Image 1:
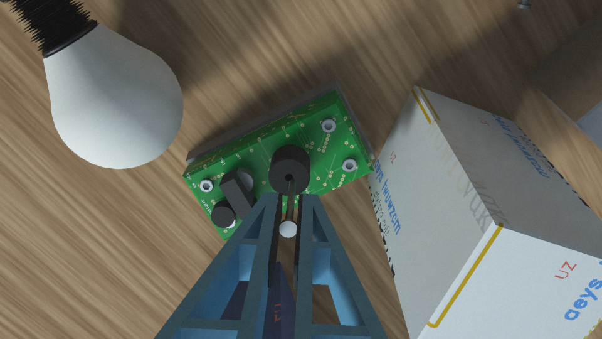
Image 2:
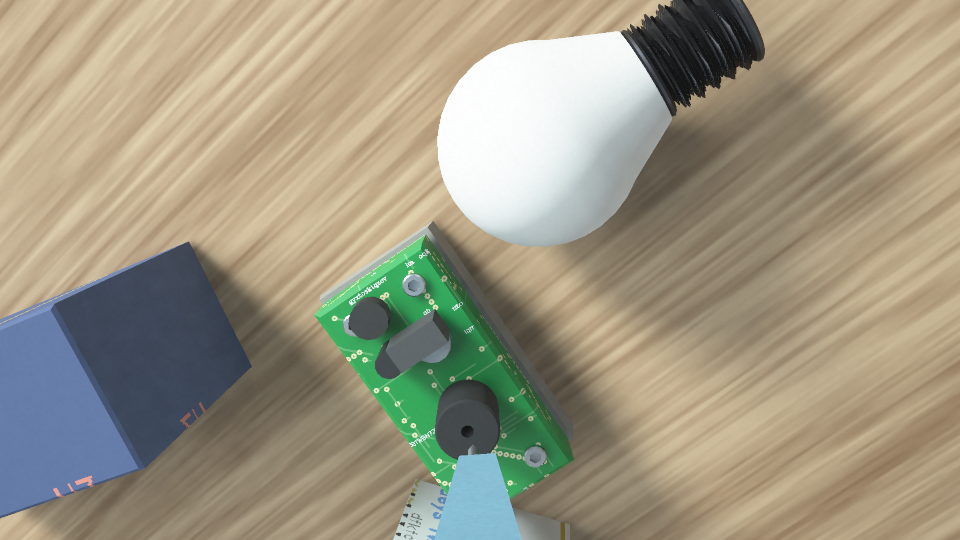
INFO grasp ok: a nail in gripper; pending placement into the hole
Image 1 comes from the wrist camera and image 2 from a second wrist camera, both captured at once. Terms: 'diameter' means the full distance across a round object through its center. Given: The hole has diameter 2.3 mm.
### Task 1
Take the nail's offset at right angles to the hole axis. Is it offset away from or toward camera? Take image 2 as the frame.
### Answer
Away
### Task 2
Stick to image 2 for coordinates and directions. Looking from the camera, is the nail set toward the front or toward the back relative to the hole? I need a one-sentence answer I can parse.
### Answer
It is set toward the back.
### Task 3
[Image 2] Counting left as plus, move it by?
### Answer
1.1 mm
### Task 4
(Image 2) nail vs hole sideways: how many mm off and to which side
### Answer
1.1 mm, right
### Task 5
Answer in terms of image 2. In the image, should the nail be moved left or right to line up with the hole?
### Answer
Left
